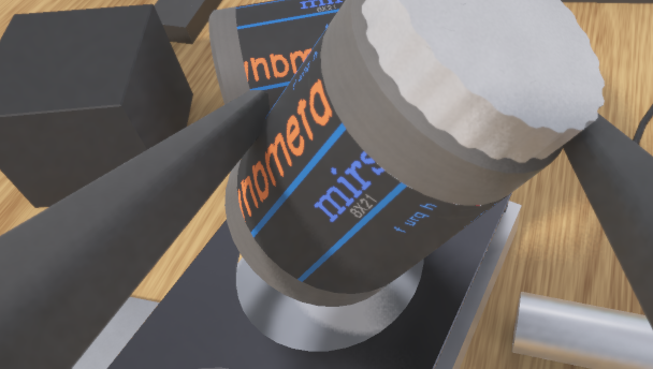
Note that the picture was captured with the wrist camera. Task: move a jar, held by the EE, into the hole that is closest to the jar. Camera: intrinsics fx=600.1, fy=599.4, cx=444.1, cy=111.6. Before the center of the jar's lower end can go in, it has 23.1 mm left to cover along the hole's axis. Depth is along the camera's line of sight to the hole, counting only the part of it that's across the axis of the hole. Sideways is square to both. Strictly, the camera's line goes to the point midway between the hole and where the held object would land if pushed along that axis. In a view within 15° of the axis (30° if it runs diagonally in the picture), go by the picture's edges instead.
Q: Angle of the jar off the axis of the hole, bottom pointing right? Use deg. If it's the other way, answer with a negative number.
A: -31

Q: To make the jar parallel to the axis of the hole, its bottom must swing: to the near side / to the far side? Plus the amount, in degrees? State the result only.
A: Near side, 14 degrees

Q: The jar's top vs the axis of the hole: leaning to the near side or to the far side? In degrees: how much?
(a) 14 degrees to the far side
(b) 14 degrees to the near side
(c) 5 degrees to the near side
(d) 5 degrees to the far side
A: b

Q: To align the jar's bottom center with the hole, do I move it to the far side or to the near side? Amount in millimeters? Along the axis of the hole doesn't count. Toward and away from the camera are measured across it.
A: Near side, 2.9 mm

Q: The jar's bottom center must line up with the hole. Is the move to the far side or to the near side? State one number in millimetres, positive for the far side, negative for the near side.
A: -2.9

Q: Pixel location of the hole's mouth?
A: (330, 257)

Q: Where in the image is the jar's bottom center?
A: (320, 213)

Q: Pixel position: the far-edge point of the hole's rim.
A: (310, 185)

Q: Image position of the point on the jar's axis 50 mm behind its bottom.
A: (399, 130)

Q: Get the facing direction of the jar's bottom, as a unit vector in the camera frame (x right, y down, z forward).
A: [-0.56, 0.55, 0.62]

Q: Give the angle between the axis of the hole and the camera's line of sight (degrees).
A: 30 degrees

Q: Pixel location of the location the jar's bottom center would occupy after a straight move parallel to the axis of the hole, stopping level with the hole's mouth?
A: (330, 249)

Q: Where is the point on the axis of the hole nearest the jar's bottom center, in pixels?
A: (320, 221)

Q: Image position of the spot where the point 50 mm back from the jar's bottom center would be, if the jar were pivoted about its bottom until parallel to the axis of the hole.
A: (291, 108)
